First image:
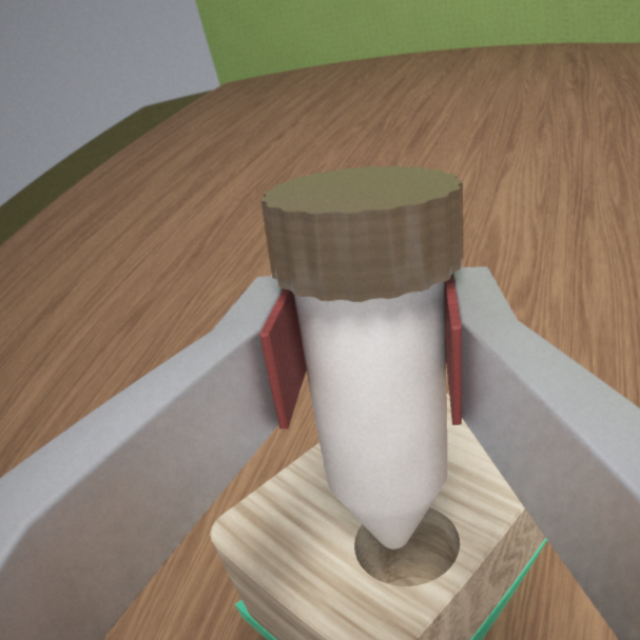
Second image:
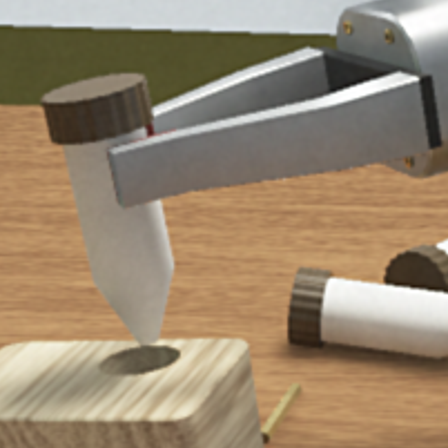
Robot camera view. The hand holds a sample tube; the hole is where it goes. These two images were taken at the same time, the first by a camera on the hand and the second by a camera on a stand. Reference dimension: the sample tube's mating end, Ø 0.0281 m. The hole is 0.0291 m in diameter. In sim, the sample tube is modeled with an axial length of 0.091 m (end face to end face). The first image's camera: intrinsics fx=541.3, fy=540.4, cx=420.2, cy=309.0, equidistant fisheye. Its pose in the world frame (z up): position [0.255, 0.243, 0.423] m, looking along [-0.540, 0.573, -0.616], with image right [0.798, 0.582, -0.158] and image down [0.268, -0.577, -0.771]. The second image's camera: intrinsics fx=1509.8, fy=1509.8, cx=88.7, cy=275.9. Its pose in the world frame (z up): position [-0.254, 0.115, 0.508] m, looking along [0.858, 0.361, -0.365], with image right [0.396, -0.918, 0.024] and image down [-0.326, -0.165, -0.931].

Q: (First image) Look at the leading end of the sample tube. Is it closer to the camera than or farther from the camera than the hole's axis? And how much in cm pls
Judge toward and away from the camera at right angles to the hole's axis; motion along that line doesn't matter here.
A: closer, 0.3 cm

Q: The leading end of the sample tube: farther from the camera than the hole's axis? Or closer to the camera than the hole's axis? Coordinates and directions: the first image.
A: closer

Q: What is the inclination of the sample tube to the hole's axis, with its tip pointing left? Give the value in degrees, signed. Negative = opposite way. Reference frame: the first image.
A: -0.2

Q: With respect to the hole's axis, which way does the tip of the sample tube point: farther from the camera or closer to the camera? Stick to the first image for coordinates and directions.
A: closer

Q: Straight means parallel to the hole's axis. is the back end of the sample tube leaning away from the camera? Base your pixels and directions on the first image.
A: yes
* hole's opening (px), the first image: (406, 542)
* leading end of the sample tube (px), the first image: (394, 538)
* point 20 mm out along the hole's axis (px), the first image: (403, 496)
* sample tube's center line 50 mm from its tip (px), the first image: (377, 381)
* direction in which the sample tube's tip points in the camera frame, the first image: [0.04, 0.90, 0.44]
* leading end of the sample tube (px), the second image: (148, 341)
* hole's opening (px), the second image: (139, 360)
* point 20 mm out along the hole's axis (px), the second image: (130, 306)
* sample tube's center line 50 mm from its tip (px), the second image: (118, 204)
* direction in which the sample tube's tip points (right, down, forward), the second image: [0.21, 0.93, 0.30]
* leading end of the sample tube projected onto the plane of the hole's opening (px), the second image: (151, 360)
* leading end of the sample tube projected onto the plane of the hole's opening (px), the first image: (396, 553)
